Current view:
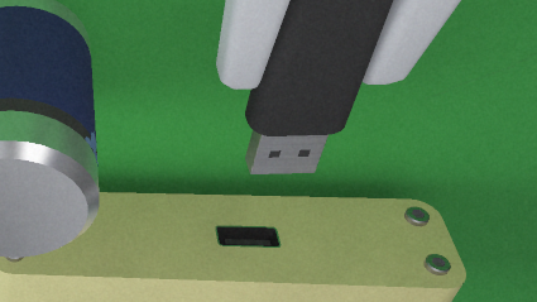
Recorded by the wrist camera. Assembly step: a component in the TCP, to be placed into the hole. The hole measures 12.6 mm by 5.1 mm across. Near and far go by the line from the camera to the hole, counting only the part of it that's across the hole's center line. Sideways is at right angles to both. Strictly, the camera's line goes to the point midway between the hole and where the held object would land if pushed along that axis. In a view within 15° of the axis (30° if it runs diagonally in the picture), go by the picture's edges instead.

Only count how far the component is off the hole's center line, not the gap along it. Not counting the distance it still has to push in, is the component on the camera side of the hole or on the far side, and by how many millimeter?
On the camera side, 4.5 mm.

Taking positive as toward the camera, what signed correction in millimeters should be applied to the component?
-4.5 mm

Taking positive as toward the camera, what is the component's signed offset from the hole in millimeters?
+4.5 mm

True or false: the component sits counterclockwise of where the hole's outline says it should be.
True.

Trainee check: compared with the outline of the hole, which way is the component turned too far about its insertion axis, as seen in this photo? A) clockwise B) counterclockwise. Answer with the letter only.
B

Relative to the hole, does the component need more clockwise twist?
Yes.

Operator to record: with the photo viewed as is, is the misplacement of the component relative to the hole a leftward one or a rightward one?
Rightward

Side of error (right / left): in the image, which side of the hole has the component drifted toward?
Right

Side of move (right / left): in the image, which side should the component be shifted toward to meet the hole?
Left
